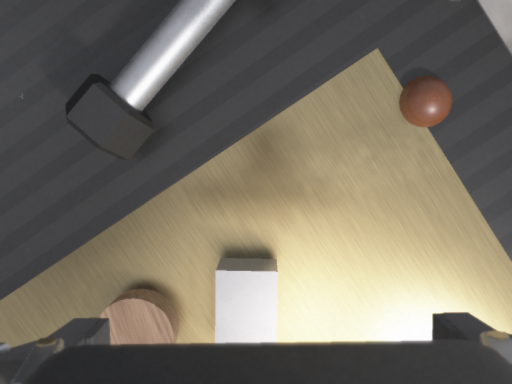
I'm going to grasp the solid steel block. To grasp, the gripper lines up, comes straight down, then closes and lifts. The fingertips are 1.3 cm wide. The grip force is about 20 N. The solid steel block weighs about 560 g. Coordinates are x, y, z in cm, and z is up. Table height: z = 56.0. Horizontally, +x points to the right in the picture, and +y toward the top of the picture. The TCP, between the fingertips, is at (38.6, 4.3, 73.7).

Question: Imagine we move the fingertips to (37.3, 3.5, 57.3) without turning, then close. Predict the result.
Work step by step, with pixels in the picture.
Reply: Open fingertips: (173, 247) and (322, 244)
Their height above the table: 1.3 cm
Way in: clear.
Between the pads: nothing. They close 0.4 cm to the side of it.
Answer: The fingers miss it, and close on air.

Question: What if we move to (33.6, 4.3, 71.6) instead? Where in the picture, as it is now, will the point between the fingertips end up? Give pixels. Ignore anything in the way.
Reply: (124, 310)

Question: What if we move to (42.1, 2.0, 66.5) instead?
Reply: (346, 322)
